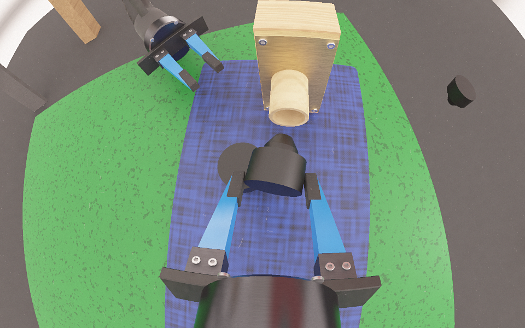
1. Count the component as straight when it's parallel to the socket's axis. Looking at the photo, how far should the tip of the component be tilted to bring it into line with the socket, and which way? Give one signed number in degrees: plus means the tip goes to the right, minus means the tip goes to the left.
-8.5°

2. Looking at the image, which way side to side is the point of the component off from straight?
Right

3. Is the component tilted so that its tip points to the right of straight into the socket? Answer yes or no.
yes

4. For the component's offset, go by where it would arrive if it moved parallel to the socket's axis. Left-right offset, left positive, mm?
3.4 mm

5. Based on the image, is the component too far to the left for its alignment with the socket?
Yes
